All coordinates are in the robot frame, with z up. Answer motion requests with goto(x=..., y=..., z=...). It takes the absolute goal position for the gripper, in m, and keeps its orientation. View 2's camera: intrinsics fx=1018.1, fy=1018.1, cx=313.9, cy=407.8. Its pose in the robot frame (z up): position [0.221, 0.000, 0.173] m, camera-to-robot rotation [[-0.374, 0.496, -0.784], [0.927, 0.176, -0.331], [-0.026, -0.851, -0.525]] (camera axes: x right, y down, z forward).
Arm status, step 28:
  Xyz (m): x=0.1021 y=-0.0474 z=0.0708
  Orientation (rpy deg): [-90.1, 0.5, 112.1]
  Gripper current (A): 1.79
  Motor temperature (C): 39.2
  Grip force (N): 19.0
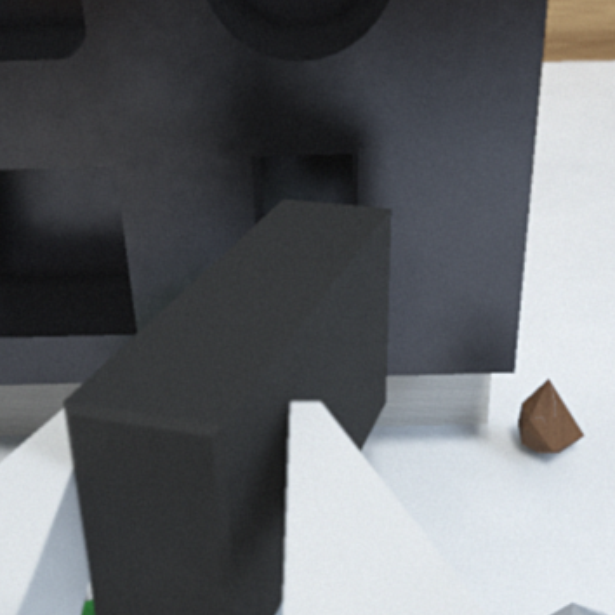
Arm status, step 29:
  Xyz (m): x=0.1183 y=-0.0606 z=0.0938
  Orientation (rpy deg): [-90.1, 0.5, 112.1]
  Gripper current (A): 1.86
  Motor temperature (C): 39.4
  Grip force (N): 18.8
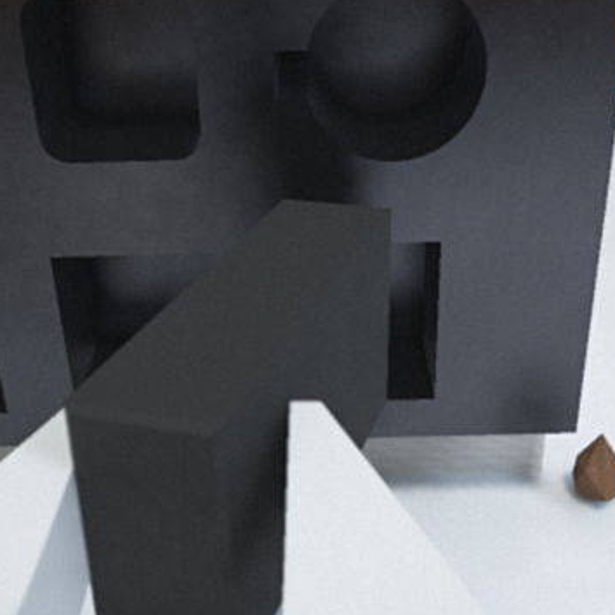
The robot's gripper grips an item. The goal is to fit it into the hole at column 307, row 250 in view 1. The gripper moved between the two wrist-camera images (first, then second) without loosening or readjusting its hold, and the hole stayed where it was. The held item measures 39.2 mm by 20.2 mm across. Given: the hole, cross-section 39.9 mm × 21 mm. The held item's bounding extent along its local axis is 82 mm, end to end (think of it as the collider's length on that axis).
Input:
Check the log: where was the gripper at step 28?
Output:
x=0.1021 y=-0.0474 z=0.0708
